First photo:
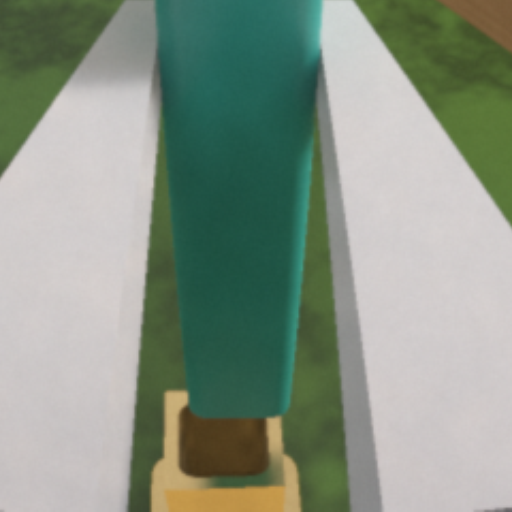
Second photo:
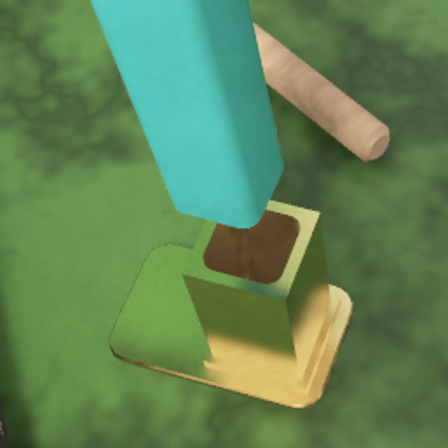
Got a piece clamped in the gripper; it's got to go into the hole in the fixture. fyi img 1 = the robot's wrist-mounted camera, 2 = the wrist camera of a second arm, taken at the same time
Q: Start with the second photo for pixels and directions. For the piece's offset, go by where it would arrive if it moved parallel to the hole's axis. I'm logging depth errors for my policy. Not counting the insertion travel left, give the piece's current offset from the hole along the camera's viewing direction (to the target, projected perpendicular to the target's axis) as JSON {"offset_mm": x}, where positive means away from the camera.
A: {"offset_mm": -3.3}
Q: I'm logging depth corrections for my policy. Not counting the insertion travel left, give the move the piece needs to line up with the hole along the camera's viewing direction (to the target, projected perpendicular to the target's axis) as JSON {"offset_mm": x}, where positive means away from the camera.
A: {"offset_mm": 3.3}
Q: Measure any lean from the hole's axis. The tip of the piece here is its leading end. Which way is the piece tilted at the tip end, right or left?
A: Right
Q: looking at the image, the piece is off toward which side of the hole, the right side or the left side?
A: the left side
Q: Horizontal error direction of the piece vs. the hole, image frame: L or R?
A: L
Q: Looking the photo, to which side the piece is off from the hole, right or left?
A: Left
